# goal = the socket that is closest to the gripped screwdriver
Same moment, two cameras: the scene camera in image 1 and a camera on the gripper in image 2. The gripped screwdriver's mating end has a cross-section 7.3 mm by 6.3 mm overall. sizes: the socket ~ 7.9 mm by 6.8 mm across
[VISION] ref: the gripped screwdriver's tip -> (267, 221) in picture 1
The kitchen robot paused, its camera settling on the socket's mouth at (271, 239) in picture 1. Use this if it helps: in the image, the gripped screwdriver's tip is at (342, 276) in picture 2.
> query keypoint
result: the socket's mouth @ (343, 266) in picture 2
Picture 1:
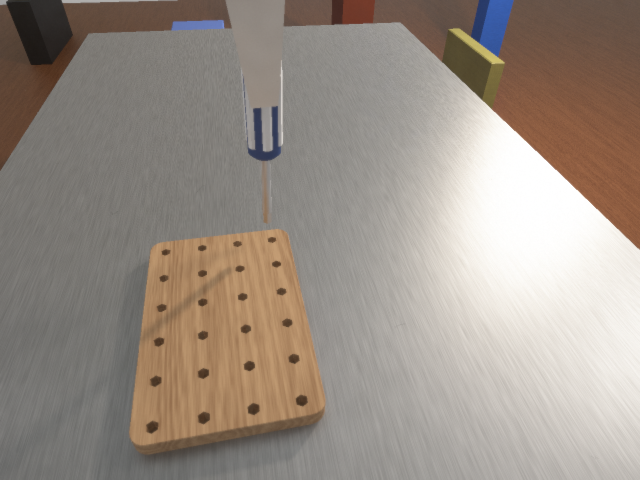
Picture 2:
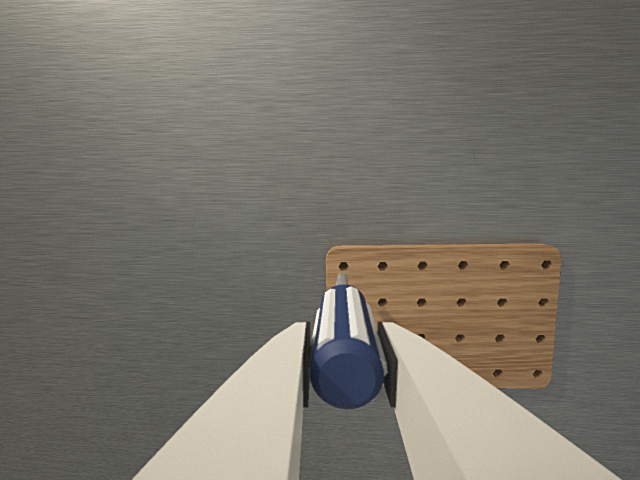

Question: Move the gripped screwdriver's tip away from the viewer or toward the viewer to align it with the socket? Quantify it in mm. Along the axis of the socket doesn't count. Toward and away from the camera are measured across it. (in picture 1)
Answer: toward, 0.9 mm
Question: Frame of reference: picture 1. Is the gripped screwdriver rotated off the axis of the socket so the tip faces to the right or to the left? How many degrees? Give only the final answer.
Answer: left, 2 degrees
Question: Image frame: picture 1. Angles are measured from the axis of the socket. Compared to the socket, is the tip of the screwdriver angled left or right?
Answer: Left.
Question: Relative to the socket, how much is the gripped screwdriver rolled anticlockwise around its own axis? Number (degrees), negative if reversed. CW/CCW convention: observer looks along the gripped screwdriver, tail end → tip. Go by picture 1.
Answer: -2
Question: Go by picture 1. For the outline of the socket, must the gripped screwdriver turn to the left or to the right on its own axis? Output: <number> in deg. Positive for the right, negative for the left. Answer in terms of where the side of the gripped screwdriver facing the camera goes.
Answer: 2
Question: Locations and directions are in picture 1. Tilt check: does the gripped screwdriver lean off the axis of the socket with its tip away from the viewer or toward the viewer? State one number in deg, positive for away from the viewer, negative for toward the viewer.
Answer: 1
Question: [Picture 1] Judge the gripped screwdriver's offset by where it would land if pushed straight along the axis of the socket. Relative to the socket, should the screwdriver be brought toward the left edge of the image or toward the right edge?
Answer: It should be brought toward the right edge.
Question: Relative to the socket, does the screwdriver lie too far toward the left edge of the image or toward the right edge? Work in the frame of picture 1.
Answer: It lies too far toward the left edge.
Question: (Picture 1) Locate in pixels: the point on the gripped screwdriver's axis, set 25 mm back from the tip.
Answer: (266, 195)
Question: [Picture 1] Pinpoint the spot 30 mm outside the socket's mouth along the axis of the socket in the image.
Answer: (269, 211)
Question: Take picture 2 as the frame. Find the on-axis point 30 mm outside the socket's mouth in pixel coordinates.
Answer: (343, 277)
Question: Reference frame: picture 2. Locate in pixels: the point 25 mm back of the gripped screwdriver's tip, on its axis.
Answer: (342, 286)
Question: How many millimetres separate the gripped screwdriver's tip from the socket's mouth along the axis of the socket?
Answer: 19.3 mm
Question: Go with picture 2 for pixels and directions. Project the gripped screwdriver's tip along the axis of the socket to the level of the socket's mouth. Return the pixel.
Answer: (342, 269)
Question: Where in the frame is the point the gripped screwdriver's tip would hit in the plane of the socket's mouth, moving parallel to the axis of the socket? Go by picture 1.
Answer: (268, 239)
